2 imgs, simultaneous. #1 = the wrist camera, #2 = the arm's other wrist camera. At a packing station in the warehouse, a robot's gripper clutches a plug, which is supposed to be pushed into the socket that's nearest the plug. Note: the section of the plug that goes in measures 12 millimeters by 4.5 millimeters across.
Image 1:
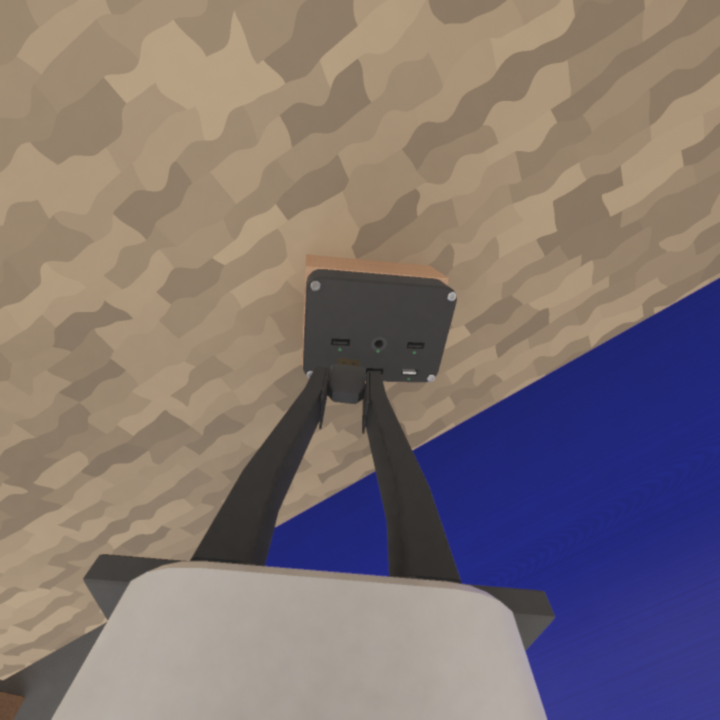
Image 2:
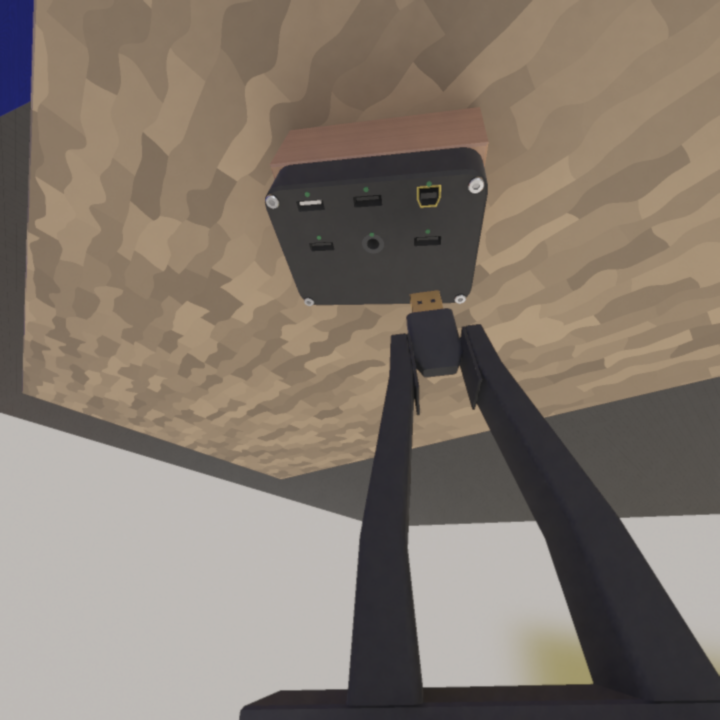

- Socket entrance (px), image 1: (340, 342)
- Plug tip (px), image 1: (348, 362)
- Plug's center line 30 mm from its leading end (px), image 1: (346, 389)
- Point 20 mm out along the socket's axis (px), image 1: (343, 356)
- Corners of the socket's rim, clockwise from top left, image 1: (331, 338), (350, 339), (349, 345), (330, 345)
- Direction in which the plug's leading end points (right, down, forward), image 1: [0.01, -0.42, 0.91]
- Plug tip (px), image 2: (424, 295)
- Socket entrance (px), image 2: (427, 241)
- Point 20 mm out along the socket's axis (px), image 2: (427, 268)
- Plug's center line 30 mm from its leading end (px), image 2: (436, 354)
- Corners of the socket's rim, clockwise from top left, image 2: (414, 237), (441, 235), (440, 245), (414, 246)
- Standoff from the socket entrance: 33 mm
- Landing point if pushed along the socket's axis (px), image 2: (424, 246)
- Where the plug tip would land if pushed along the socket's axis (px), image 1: (343, 338)
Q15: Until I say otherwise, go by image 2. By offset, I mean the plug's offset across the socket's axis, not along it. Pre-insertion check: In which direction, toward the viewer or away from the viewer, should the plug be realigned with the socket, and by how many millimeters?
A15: Toward the viewer, 3 mm
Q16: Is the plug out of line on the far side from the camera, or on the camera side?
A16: On the far side from the camera, 3 mm.
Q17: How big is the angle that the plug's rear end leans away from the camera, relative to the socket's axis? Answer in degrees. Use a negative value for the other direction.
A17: 3
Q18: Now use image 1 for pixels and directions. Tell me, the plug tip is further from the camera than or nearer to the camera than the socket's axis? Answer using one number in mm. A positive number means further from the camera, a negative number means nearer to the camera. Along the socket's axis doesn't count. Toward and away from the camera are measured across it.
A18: -3
